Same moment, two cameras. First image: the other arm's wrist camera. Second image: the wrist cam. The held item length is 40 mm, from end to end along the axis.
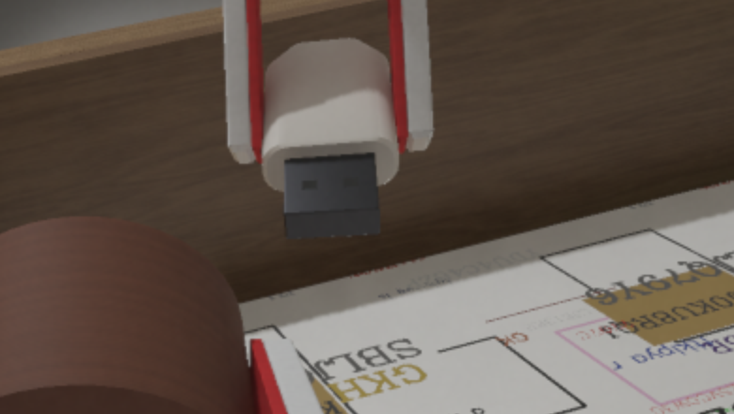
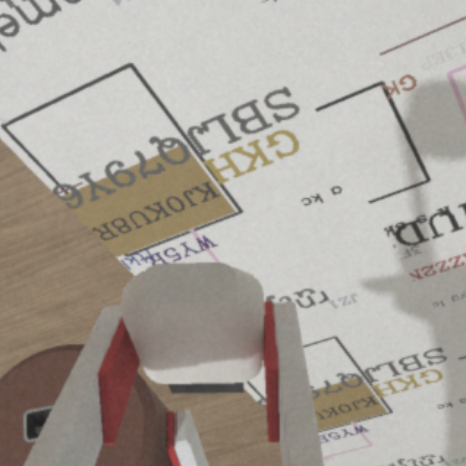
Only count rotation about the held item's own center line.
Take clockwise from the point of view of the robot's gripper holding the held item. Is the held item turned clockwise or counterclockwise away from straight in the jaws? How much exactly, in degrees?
0°
